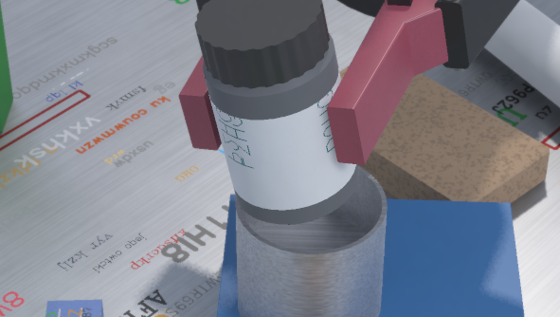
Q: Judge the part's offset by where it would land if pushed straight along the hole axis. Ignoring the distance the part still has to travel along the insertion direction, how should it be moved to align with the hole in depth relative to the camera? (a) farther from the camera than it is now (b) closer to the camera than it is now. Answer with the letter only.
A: a
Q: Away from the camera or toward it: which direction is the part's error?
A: Toward the camera.
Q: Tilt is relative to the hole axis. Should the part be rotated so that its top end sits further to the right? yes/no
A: yes
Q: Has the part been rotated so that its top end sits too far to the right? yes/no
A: no
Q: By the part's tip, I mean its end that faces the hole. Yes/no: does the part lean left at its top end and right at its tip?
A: yes
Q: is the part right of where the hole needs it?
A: no
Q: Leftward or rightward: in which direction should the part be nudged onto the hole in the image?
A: Rightward
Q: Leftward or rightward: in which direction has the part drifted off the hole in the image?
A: Leftward
